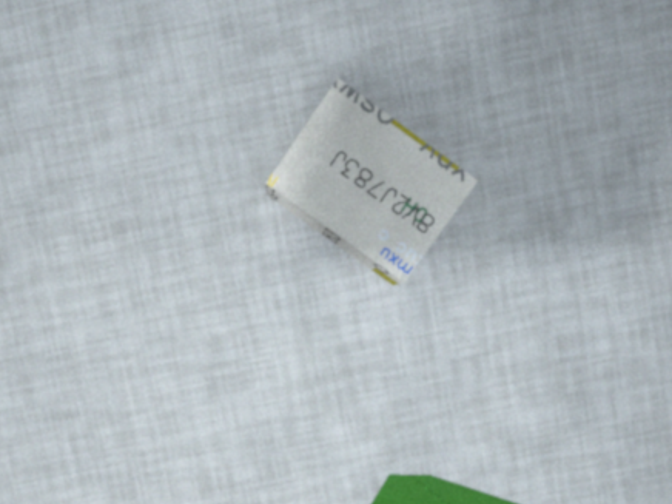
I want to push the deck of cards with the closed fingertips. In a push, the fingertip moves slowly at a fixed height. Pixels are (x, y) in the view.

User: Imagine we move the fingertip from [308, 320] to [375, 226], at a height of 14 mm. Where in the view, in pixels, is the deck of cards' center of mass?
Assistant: [367, 187]

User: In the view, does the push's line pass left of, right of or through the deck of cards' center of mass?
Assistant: Right of it

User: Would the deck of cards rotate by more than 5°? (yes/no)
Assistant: yes
